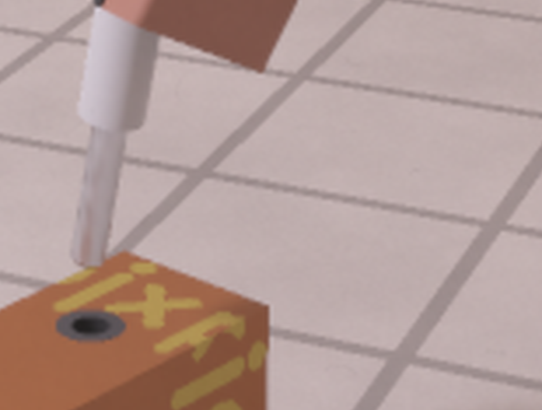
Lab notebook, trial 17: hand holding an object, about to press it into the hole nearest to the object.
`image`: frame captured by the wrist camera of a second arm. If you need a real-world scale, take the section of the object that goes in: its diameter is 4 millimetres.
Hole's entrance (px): (90,325)
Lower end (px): (86,262)
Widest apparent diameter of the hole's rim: 40 px
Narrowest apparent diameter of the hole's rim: 18 px
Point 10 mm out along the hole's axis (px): (91,243)
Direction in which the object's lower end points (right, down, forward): [-0.15, 0.94, 0.30]
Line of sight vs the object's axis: 61°

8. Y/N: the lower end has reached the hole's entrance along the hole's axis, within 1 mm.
No
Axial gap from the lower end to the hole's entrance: 9 mm
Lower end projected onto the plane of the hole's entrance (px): (86,339)
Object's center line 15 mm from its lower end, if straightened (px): (87,135)

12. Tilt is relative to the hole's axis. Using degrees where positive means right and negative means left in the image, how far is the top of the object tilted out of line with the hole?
8°

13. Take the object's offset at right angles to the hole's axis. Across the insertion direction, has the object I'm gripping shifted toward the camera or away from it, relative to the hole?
It has shifted toward the camera.

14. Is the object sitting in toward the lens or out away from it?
in
